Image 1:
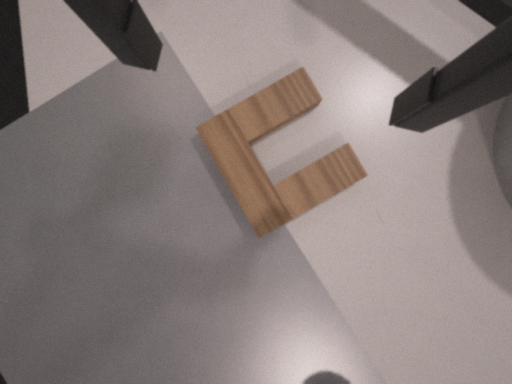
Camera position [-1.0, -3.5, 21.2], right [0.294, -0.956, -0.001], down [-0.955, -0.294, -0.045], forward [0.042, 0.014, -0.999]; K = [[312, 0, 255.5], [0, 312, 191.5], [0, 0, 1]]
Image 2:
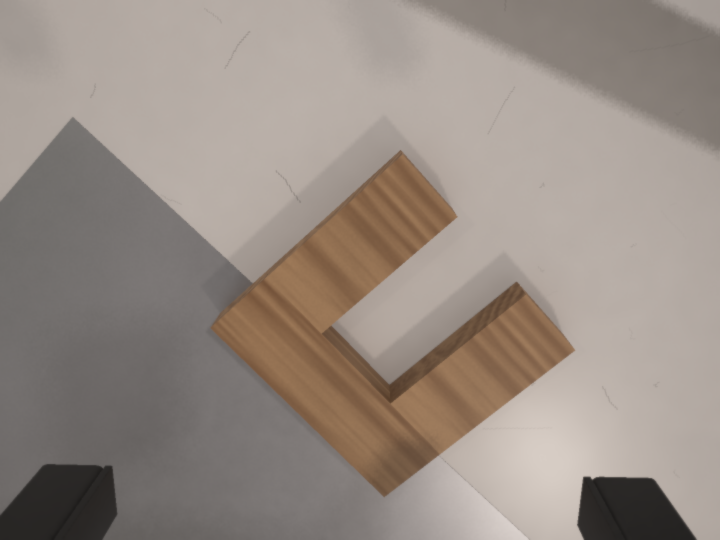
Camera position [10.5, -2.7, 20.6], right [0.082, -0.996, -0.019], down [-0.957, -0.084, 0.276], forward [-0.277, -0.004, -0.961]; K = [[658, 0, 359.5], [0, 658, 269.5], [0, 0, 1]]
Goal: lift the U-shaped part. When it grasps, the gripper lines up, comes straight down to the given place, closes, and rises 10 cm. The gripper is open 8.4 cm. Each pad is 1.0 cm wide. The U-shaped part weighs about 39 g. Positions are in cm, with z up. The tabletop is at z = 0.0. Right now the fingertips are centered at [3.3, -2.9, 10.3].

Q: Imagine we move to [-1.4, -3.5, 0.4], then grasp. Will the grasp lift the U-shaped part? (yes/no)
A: no
